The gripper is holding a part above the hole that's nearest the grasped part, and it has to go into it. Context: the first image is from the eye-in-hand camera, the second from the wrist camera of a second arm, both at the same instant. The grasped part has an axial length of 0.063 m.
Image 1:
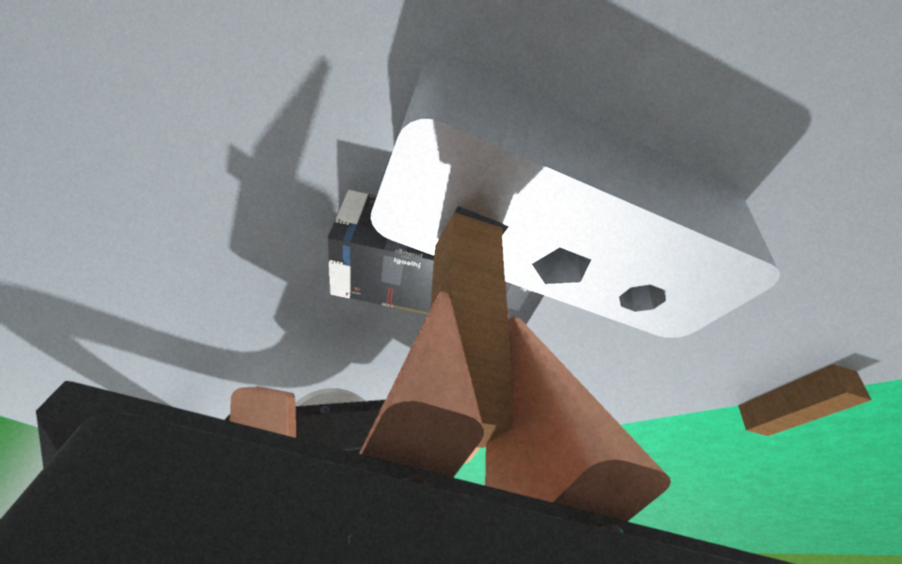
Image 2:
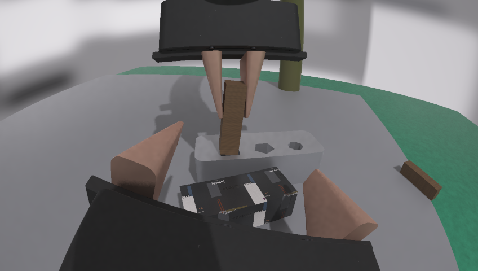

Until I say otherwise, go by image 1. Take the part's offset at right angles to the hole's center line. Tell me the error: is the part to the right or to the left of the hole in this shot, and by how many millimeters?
To the left, 1 millimeter

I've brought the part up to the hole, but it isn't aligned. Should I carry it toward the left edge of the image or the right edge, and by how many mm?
The right edge, 1 mm

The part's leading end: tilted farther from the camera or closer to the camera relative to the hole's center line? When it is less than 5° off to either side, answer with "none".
none

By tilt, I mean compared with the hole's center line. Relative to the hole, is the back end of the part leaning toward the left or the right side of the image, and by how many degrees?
Toward the right side, 5 degrees

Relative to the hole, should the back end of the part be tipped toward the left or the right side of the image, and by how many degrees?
Toward the left side, 5 degrees

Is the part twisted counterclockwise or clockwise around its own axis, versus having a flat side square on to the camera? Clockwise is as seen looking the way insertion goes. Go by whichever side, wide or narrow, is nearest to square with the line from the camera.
clockwise
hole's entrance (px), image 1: (472, 234)
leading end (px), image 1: (467, 236)
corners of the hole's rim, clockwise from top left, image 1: (457, 205), (510, 226), (485, 259), (437, 241)
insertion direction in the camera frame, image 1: [0.13, -0.77, 0.63]
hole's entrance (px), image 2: (229, 150)
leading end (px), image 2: (228, 149)
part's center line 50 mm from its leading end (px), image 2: (233, 97)
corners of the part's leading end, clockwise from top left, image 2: (218, 145), (235, 145), (238, 154), (219, 154)
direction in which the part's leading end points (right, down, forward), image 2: [-0.12, 0.89, 0.44]
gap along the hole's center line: 1 mm
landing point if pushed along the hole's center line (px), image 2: (228, 150)
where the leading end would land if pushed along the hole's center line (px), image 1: (467, 234)

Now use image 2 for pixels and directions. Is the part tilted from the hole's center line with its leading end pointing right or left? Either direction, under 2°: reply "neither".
left

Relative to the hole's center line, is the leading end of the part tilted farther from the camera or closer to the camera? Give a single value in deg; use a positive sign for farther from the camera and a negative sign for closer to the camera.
-1

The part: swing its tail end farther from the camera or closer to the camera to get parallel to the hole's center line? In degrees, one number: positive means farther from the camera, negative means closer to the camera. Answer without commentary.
-1
